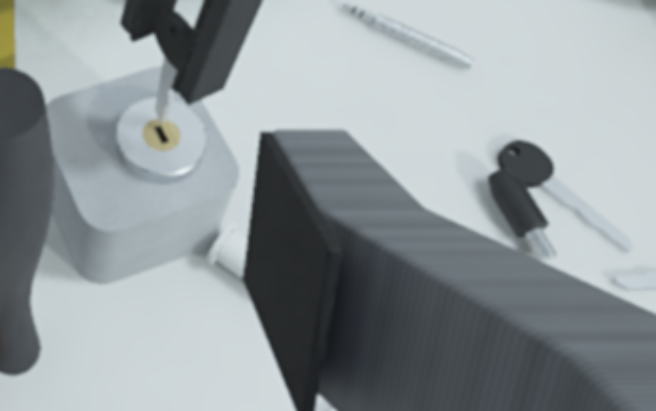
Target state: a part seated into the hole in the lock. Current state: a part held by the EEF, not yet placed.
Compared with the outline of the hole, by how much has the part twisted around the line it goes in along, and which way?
Anticlockwise, 11°.
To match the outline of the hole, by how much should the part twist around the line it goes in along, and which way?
Clockwise, 11°.
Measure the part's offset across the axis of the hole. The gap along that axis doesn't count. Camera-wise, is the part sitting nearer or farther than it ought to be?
farther
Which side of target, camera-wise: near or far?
Far.
